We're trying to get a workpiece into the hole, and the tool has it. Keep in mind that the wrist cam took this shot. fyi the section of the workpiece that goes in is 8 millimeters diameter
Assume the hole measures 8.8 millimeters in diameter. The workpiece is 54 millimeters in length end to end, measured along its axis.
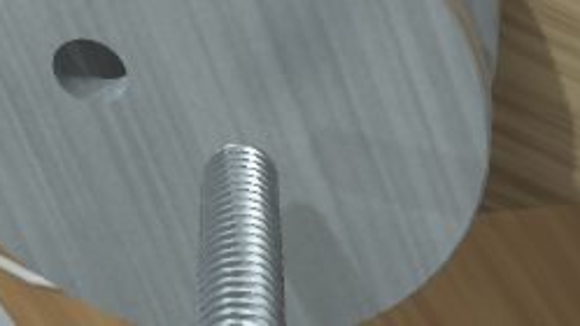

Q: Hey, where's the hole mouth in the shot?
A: [89, 71]

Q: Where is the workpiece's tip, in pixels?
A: [240, 177]

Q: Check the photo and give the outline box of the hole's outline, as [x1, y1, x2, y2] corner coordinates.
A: [52, 38, 127, 104]

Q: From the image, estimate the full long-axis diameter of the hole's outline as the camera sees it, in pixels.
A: 79 px

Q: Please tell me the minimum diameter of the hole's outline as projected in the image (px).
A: 60 px

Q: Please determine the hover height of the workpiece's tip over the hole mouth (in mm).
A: 8 mm

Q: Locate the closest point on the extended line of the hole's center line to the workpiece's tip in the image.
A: [64, 121]

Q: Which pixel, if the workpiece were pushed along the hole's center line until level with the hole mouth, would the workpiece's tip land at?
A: [256, 123]

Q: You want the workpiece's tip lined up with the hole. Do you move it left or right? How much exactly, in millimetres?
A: Left, 19 mm

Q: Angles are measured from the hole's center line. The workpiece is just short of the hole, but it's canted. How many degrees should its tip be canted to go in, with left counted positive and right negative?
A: -6.3°

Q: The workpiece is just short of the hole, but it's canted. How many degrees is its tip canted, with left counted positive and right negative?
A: +6.3°

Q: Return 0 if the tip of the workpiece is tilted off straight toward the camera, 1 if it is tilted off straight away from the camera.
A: 1

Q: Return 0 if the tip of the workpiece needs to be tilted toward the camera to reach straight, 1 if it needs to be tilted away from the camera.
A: 0
